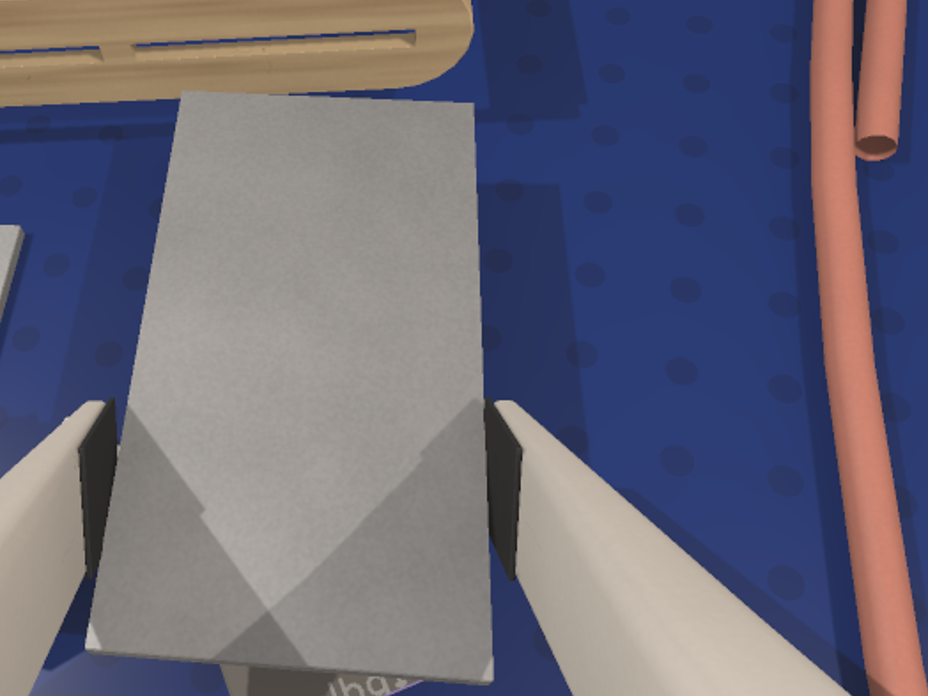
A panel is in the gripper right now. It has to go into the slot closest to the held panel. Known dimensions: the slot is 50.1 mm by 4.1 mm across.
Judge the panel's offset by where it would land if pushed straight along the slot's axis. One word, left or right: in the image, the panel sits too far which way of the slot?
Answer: right

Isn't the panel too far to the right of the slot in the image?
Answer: Yes

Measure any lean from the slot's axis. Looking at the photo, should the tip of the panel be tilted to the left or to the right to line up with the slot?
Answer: To the left.

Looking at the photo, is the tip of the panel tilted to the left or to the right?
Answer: To the right.

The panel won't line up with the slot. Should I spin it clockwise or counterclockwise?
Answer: Spin it 3.7° counterclockwise.

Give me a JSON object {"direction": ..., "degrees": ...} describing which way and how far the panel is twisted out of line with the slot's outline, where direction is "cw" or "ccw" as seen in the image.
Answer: {"direction": "cw", "degrees": 3.7}

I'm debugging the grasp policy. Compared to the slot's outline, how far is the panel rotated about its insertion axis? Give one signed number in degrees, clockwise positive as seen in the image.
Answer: 3.7°
